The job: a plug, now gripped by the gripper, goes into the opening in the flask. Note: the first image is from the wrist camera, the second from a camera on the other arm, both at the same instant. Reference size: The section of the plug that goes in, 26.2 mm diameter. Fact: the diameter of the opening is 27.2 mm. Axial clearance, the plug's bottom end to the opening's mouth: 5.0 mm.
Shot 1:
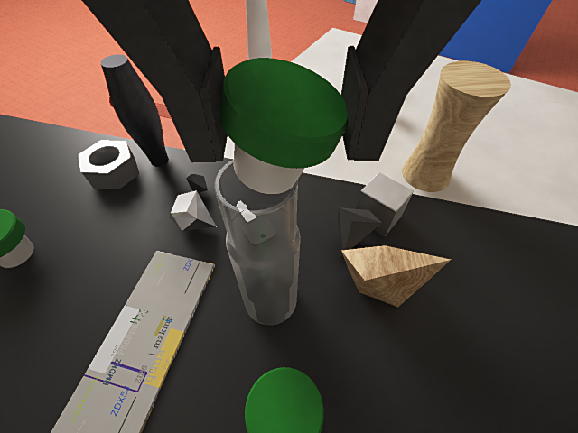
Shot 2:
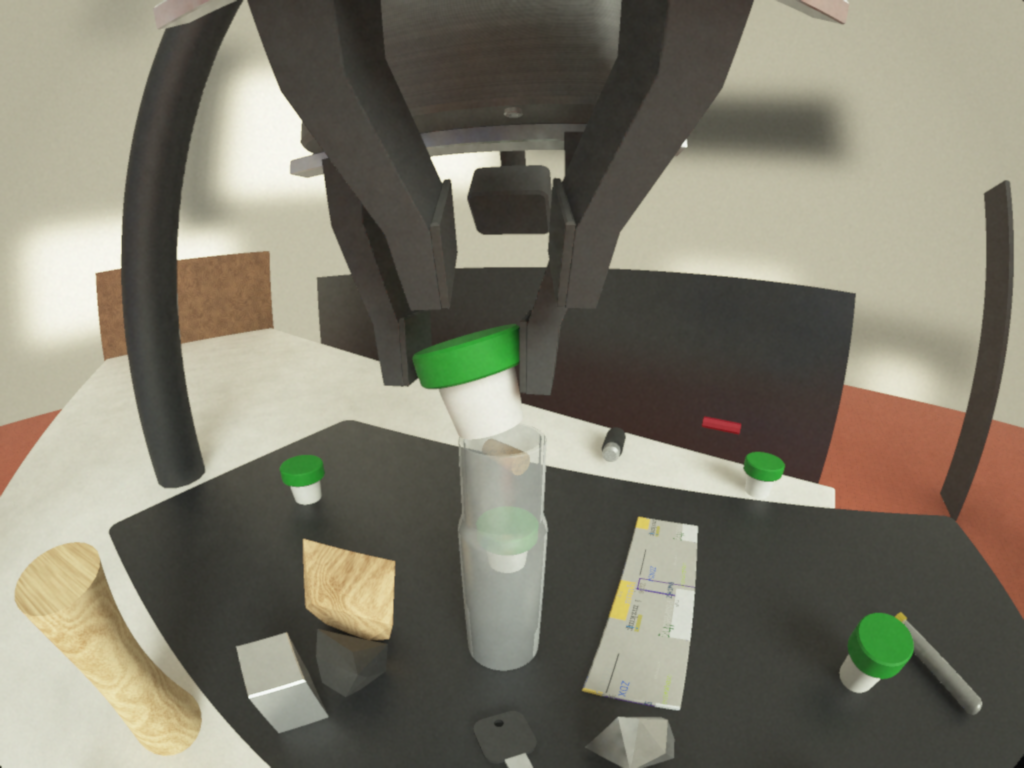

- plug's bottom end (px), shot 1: (266, 168)
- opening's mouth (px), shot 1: (256, 181)
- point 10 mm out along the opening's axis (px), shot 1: (253, 161)
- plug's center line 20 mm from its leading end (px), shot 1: (280, 124)
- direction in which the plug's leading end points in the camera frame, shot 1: [-0.28, 0.56, 0.78]
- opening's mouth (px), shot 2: (502, 437)
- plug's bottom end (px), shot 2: (490, 425)
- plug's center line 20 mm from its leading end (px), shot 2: (473, 369)
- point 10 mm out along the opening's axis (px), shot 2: (502, 410)
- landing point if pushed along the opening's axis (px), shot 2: (490, 438)
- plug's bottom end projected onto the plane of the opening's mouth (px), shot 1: (266, 178)
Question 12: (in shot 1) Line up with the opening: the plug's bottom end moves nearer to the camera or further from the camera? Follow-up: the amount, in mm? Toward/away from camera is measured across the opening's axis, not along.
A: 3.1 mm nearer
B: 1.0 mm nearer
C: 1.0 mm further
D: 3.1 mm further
B
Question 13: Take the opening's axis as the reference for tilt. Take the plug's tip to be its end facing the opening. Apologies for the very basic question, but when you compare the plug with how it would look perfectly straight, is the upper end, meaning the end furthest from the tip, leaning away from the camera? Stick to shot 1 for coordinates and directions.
No
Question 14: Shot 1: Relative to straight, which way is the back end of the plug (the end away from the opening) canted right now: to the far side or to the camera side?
Camera side
